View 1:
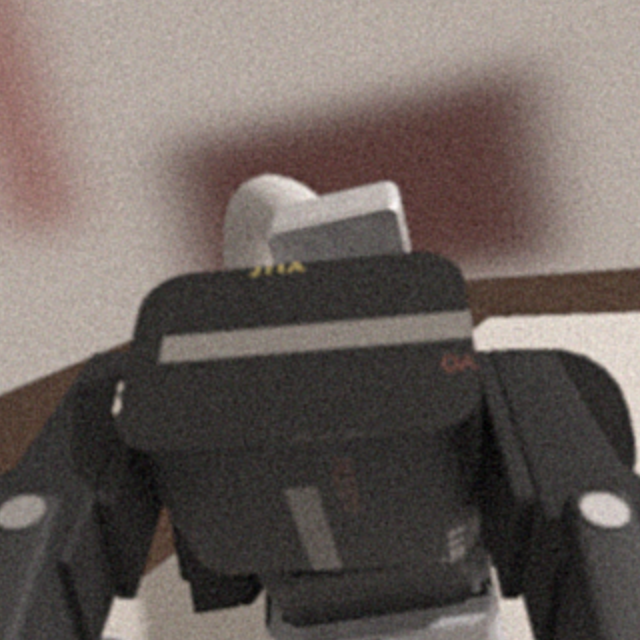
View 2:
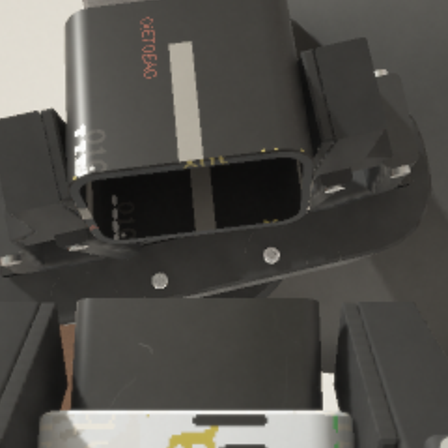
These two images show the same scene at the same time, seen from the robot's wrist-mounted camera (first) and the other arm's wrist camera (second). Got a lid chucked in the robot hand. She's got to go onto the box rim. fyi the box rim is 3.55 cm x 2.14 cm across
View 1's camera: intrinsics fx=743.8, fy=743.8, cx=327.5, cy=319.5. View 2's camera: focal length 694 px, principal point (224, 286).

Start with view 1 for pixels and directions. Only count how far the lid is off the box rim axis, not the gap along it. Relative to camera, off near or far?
Near
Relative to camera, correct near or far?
Far
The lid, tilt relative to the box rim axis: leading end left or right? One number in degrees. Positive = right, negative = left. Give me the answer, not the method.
-4
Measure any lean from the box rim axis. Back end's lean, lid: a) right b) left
a
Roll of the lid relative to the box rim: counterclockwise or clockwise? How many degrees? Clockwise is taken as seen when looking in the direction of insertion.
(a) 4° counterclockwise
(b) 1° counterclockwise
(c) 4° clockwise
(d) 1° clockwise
c
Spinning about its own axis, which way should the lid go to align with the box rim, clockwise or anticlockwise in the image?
It should go anticlockwise.
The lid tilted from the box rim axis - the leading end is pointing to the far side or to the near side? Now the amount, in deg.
7° to the far side
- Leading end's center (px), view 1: (333, 482)
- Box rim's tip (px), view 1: (355, 518)
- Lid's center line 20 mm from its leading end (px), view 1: (312, 407)
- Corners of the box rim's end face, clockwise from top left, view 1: (261, 484), (445, 451), (465, 557), (257, 590)
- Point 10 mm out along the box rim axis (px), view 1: (342, 486)
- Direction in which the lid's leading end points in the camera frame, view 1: [0.14, 0.65, 0.74]
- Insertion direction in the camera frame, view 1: [0.24, 0.71, 0.66]
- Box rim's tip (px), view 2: (199, 315)
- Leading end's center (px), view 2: (196, 202)
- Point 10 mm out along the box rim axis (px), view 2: (200, 254)
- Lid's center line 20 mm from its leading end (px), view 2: (187, 106)
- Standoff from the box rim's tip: 21.9 mm
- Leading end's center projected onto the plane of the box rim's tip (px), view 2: (194, 325)
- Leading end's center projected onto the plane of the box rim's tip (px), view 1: (364, 554)
